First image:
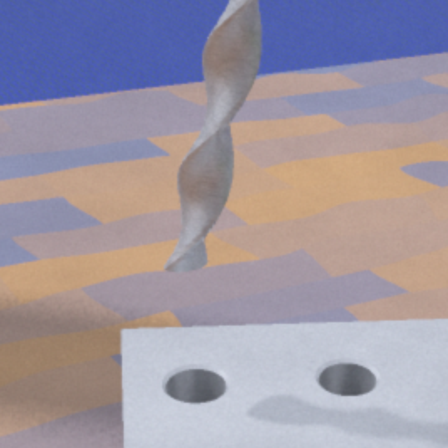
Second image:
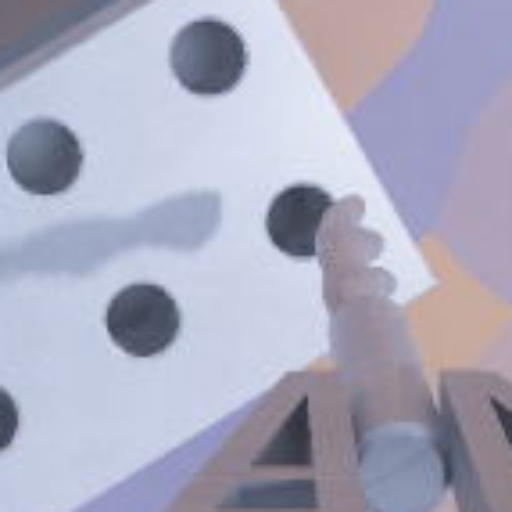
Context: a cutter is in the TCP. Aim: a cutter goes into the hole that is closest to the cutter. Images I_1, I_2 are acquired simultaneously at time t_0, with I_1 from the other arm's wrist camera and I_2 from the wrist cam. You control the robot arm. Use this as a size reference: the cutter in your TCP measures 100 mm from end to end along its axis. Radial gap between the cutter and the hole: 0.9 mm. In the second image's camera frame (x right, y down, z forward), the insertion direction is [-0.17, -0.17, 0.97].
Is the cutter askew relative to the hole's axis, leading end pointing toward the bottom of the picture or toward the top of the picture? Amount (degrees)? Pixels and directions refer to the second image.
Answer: 4.7 degrees up

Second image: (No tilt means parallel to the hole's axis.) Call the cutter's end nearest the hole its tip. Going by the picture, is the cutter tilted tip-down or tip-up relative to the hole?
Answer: tip-up

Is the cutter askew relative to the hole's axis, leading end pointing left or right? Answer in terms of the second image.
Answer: right

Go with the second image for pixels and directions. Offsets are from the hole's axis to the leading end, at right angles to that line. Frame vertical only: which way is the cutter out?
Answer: Toward the top

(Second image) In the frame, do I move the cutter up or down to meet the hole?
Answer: down
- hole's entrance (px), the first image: [196, 383]
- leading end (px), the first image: [185, 264]
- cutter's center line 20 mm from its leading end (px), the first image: [209, 155]
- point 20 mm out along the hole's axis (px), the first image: [195, 284]
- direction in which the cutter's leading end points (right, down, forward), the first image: [-0.32, 0.80, 0.50]
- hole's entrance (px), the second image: [303, 222]
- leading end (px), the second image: [345, 224]
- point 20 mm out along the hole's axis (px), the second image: [334, 239]
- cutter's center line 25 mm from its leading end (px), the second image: [354, 268]
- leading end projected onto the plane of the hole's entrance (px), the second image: [306, 203]
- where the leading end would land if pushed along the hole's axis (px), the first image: [187, 390]

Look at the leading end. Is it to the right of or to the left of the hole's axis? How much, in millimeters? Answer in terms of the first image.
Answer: 1.5 mm left

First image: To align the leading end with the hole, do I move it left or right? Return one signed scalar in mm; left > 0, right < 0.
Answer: -1.5
